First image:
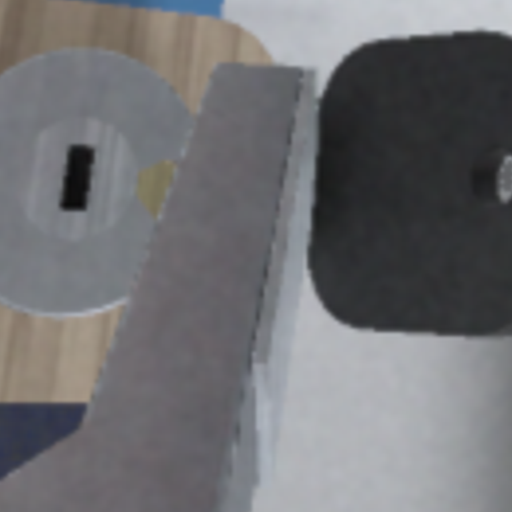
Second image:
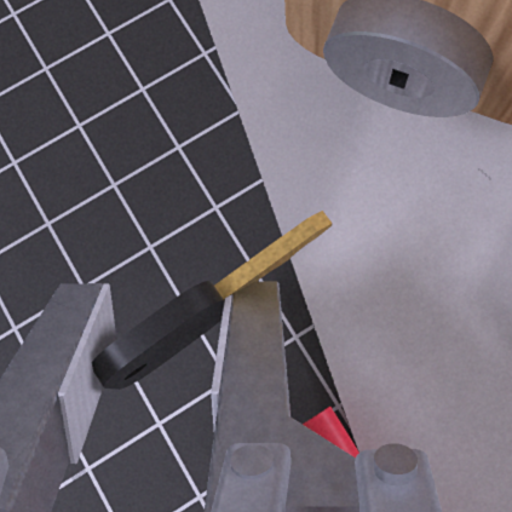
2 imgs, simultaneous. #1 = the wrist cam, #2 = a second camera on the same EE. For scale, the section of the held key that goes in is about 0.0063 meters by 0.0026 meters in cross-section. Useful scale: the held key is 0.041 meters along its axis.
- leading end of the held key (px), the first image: (148, 184)
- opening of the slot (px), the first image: (77, 177)
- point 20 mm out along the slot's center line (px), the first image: (108, 163)
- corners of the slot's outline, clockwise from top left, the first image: (68, 143), (96, 146), (86, 211), (58, 209)
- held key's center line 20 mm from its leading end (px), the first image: (324, 181)
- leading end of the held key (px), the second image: (327, 218)
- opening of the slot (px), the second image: (398, 78)
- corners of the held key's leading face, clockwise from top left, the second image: (322, 210), (332, 223), (332, 225), (322, 213)
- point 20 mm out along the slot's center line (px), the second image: (357, 187)
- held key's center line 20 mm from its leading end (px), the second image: (222, 294)
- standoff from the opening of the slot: 26.9 mm
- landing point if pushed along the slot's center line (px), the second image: (385, 68)
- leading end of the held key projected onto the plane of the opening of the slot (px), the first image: (99, 199)

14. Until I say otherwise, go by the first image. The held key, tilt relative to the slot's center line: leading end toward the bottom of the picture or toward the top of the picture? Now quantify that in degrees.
1° up

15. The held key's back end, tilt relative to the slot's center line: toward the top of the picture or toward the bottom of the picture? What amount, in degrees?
1° down

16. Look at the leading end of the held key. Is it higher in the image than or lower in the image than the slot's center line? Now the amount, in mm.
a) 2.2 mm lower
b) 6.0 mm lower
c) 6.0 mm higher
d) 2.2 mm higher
a
